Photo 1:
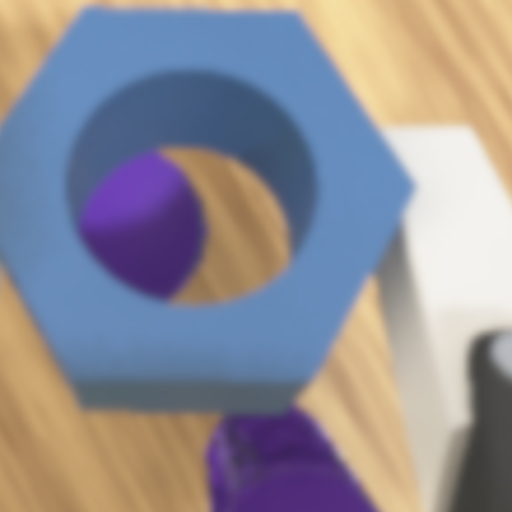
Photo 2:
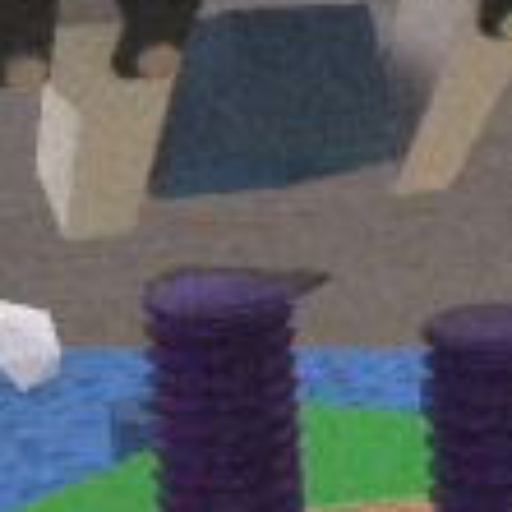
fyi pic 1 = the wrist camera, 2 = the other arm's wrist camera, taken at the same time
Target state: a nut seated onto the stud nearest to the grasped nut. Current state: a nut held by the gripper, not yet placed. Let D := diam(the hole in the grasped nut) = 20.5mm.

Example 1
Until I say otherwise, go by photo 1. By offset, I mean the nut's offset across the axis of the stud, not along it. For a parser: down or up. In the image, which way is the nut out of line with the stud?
down
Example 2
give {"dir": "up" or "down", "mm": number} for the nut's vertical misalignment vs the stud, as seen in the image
{"dir": "down", "mm": 1.7}
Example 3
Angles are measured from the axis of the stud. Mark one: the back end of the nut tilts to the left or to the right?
right
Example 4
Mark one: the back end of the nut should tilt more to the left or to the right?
left
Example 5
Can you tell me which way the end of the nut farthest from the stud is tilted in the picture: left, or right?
Right
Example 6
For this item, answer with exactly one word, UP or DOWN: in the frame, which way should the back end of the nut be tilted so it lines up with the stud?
DOWN
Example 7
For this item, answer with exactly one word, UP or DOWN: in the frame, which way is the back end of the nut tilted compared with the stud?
UP
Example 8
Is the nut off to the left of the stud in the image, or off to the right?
It's off to the right.
